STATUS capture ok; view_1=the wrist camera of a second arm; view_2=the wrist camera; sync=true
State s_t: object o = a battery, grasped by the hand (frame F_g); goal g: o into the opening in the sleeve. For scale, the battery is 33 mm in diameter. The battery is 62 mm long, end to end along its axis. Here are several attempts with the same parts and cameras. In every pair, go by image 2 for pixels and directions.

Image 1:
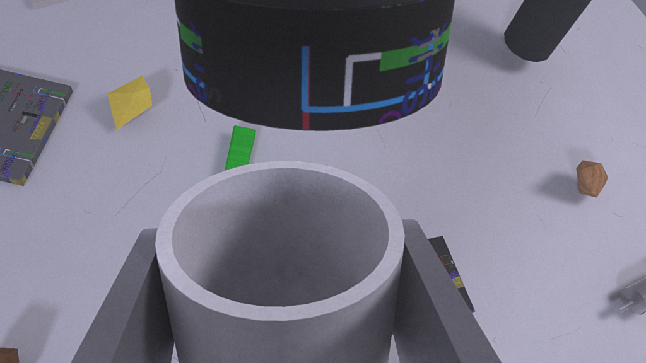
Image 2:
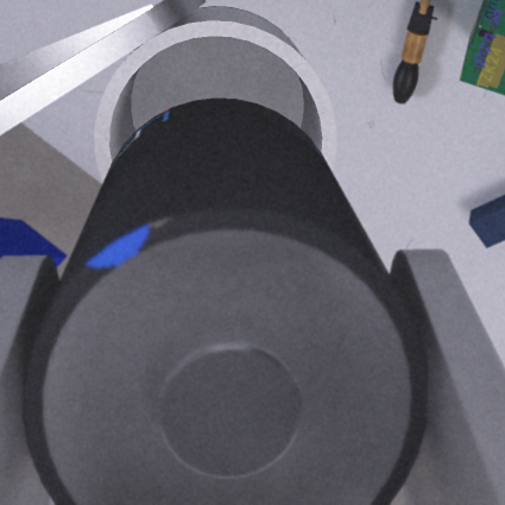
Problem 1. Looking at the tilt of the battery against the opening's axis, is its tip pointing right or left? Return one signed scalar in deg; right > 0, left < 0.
-1

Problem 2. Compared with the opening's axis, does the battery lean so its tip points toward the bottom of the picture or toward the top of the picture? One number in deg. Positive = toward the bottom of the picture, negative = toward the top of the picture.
0

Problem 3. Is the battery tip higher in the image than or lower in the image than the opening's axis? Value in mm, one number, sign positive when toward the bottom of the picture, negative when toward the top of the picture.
5.2

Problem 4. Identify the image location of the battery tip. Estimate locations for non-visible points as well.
x=220, y=215

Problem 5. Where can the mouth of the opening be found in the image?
x=216, y=142

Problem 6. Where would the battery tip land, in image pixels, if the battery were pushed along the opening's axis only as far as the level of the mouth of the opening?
x=221, y=173

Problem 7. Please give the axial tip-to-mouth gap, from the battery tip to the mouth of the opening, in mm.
27.3

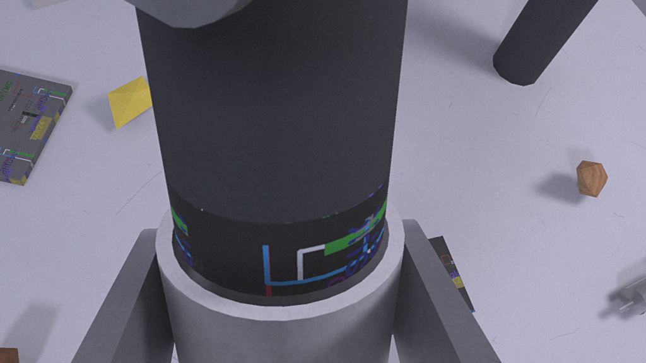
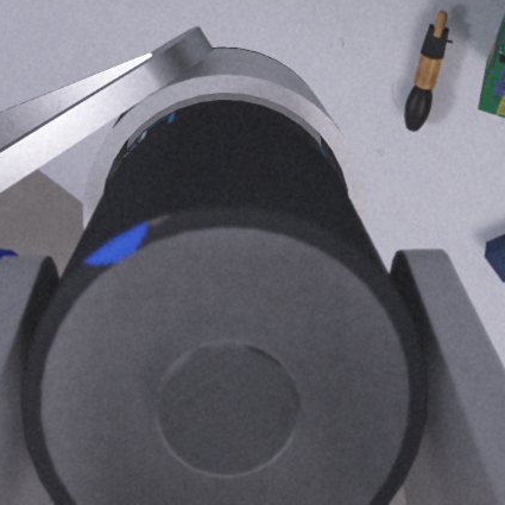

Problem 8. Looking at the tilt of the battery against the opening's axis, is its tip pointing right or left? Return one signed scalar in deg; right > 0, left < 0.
0

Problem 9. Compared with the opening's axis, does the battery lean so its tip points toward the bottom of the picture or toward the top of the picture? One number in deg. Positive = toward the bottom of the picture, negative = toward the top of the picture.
0

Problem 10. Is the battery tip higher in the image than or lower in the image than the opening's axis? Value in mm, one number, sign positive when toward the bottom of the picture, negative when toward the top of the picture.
0.0

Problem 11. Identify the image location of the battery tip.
x=226, y=217

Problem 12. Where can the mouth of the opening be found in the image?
x=226, y=215

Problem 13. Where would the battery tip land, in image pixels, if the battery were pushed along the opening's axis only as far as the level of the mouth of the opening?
x=226, y=215

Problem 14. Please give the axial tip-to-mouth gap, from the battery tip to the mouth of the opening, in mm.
0.8

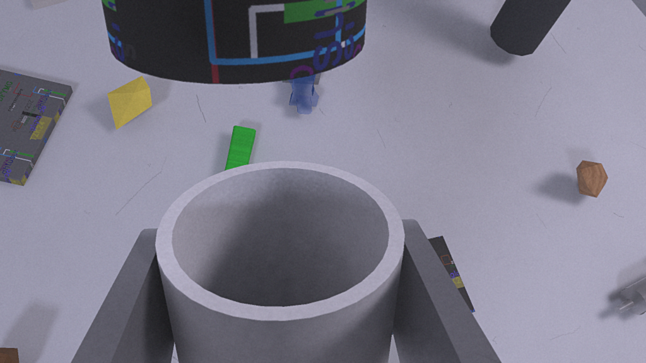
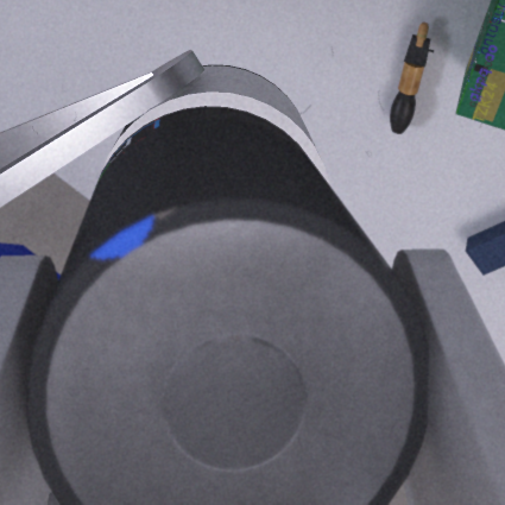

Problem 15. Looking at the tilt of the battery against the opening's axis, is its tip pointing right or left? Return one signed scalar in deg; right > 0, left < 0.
-3

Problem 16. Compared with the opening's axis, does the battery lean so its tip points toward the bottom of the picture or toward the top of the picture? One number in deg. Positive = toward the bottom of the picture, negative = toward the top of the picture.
1

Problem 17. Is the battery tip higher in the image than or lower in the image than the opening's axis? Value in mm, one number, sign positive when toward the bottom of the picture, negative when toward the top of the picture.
-5.3

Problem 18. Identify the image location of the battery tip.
x=210, y=223

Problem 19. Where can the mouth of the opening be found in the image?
x=215, y=208

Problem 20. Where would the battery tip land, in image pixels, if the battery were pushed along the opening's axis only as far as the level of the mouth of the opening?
x=212, y=177

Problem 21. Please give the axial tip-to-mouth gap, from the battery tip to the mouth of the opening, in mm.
30.1
